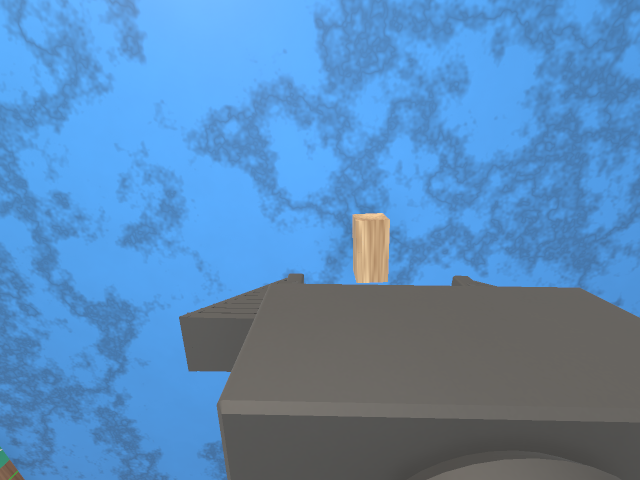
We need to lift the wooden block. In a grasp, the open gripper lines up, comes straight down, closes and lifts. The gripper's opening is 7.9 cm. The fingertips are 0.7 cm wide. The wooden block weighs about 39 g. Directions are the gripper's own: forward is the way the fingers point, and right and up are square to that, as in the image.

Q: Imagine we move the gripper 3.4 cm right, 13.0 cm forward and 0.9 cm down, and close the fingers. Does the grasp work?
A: Yes.

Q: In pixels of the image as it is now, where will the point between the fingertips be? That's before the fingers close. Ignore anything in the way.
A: [385, 233]

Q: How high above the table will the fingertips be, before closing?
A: 1.2 cm
